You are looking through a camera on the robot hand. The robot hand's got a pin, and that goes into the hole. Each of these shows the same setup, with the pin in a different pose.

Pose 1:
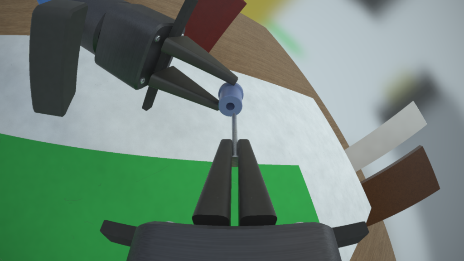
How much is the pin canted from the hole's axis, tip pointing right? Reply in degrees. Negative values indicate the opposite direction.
-1
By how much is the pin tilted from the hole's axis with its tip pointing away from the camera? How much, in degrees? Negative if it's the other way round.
0
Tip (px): (234, 112)
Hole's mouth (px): (230, 106)
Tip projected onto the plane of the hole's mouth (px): (234, 111)

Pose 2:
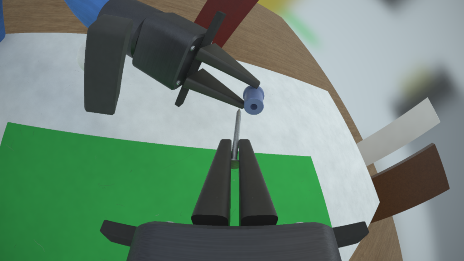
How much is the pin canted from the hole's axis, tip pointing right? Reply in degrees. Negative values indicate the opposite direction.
0
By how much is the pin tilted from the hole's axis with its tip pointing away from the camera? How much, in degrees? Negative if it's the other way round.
-3
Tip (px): (239, 108)
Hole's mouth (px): (253, 106)
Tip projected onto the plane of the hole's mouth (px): (241, 91)

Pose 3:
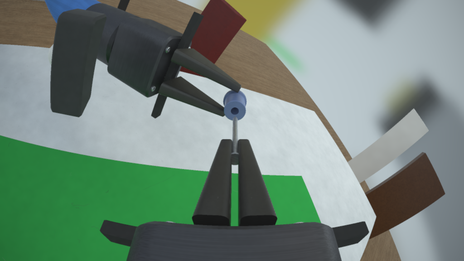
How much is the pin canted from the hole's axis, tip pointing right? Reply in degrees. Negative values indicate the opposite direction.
0
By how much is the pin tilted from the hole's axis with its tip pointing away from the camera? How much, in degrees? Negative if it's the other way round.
0
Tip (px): (235, 116)
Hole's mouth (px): (234, 111)
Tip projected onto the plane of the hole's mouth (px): (235, 109)

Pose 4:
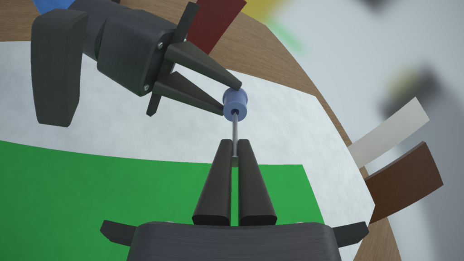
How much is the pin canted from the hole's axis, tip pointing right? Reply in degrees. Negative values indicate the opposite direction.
0
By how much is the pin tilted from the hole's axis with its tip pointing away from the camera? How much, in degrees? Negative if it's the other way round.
0
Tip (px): (235, 112)
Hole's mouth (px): (235, 112)
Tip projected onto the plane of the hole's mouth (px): (235, 112)

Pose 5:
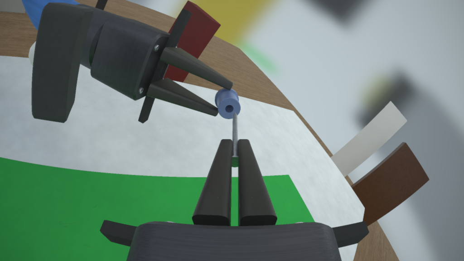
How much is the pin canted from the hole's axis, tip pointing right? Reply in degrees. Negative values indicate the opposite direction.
9
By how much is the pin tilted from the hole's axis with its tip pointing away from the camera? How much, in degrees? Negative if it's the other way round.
-5
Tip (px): (235, 112)
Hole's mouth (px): (229, 108)
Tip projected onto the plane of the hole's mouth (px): (233, 108)

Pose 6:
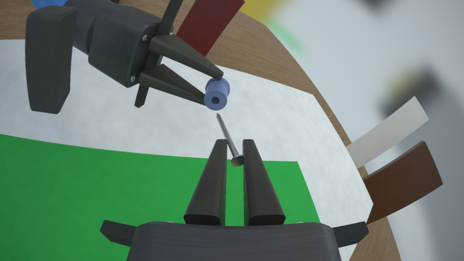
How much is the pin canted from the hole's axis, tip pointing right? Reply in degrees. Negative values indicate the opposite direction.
-17
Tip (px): (217, 113)
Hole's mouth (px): (215, 100)
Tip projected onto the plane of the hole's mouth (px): (217, 107)

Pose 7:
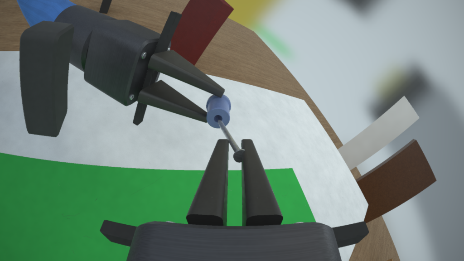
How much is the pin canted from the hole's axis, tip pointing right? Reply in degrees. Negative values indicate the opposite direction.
-13
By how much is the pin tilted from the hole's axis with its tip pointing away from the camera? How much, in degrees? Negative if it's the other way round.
9
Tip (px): (218, 120)
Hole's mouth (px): (218, 118)
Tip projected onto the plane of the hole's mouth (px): (218, 119)

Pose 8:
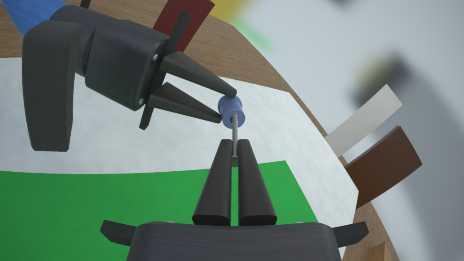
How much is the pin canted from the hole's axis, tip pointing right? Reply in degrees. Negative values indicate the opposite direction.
9
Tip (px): (235, 112)
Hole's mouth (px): (234, 119)
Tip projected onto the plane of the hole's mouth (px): (234, 111)
